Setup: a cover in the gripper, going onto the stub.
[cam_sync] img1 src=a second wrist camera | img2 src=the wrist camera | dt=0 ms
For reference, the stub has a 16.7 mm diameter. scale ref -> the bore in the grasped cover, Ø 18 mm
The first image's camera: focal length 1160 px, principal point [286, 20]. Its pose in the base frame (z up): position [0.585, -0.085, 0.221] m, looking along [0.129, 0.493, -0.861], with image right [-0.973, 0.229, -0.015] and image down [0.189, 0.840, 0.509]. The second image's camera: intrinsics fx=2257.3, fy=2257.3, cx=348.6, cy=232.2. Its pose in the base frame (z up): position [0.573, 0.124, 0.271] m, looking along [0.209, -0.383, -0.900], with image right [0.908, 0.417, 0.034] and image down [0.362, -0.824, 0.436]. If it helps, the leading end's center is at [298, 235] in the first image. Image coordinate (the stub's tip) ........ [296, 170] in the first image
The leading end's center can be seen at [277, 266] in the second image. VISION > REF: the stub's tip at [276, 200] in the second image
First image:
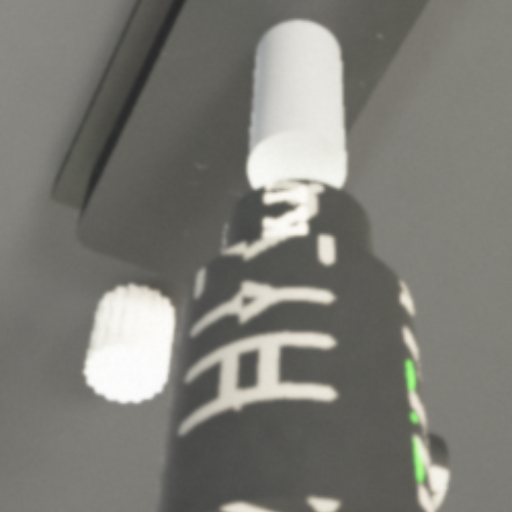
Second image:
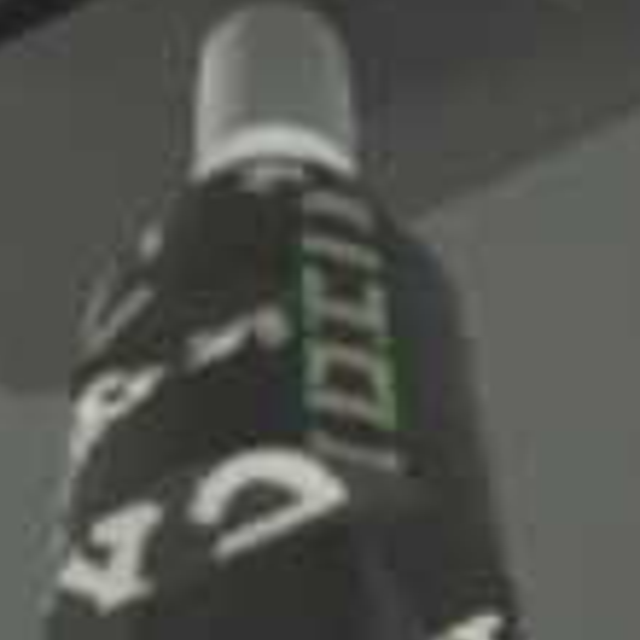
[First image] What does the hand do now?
Shift the cover 0.5 mm closer to the camera. Then slide it straight on.
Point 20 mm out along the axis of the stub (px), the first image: [295, 248]
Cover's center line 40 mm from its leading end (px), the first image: [295, 440]
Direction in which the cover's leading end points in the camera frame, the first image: [0.02, -0.51, 0.86]
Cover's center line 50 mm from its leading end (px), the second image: [282, 563]
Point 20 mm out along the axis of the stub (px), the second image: [277, 290]
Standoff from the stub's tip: 16.2 mm
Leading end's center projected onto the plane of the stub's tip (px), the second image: [276, 195]
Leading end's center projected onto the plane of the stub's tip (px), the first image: [299, 172]
